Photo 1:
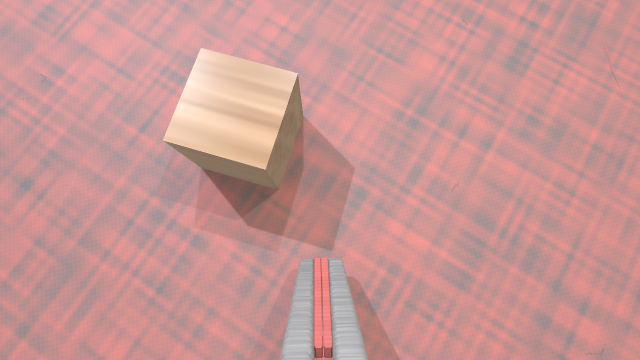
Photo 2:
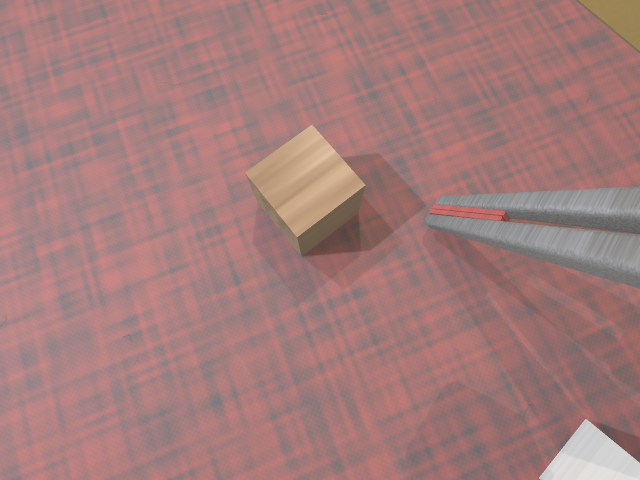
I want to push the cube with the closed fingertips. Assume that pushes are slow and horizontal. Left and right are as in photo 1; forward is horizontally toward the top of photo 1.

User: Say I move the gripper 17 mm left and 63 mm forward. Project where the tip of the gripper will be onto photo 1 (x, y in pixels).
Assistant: (280, 110)

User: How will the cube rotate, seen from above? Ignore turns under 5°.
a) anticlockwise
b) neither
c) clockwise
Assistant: a
